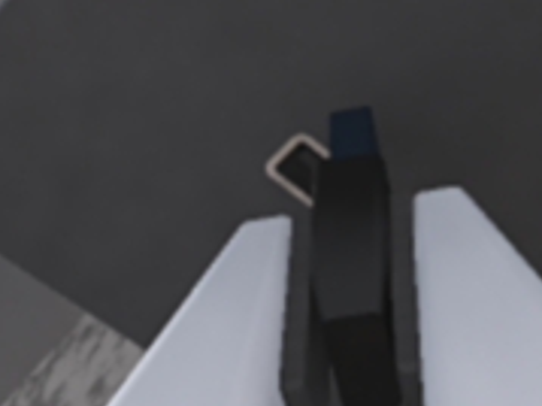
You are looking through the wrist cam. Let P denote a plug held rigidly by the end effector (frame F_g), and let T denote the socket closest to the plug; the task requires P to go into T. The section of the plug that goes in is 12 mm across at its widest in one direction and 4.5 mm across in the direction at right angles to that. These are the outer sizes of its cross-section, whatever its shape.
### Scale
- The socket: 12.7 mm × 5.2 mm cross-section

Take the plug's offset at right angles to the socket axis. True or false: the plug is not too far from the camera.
True

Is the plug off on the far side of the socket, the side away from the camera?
No

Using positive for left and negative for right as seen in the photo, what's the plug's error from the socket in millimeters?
-3.4 mm

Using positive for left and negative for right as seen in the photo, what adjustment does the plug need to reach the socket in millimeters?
+3.4 mm

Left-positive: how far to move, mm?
3.4 mm

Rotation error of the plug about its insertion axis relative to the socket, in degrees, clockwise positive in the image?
+36.1

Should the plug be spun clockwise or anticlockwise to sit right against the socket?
anticlockwise
